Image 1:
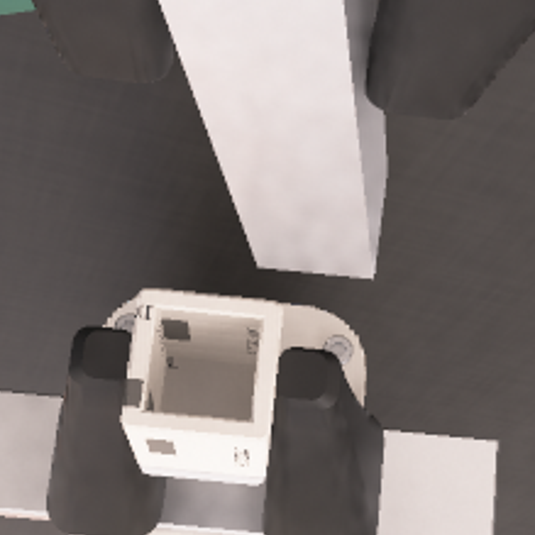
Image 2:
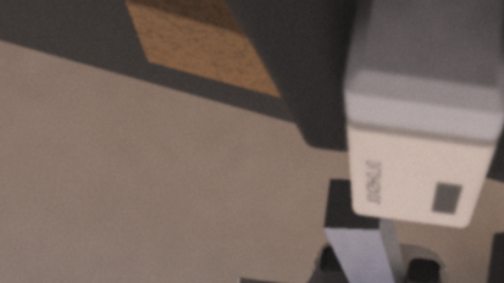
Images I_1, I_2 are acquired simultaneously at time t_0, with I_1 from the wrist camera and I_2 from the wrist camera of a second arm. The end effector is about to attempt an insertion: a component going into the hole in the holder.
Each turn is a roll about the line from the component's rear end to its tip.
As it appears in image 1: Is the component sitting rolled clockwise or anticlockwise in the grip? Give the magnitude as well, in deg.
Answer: 2° clockwise
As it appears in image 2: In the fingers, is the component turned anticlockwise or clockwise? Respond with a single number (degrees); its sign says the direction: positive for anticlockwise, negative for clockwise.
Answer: 2
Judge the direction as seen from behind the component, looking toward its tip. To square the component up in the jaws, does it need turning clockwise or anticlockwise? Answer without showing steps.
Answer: anticlockwise
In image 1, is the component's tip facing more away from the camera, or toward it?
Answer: away
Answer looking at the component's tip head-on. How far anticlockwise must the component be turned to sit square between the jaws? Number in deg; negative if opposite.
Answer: -2
